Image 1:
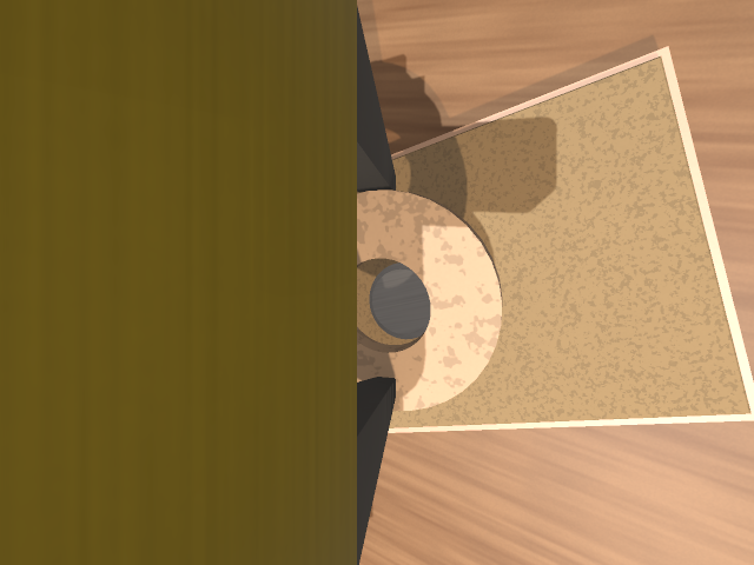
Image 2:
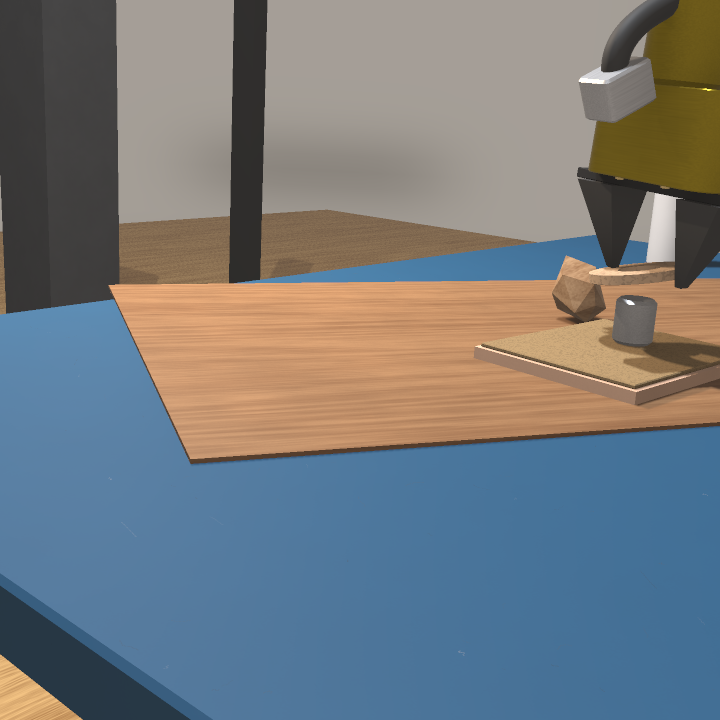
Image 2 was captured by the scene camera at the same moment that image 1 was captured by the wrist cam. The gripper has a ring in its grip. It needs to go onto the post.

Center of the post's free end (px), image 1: (401, 301)
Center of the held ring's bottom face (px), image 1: (389, 301)
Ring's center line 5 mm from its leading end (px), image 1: (383, 306)
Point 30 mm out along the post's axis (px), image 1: (352, 314)
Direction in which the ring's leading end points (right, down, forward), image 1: [0.33, -0.21, 0.92]
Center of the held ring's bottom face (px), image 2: (640, 277)
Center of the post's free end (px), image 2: (637, 298)
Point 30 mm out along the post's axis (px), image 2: (643, 247)
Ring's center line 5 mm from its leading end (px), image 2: (639, 269)
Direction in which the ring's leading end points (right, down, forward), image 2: [0.11, 0.98, 0.18]
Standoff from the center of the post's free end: 12.6 mm
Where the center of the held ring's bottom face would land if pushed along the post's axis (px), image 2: (637, 299)
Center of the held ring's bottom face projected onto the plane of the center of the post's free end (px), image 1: (405, 297)
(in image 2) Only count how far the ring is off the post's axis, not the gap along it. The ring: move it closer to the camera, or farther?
Farther
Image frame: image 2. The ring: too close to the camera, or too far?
Too close
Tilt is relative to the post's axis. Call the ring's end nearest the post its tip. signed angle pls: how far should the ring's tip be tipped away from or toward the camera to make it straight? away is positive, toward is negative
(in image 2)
+2°
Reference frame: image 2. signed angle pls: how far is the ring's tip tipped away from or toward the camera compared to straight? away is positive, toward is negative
-2°
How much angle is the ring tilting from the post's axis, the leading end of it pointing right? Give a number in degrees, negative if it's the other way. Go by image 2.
11
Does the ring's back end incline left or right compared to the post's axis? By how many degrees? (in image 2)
Left, 11 degrees
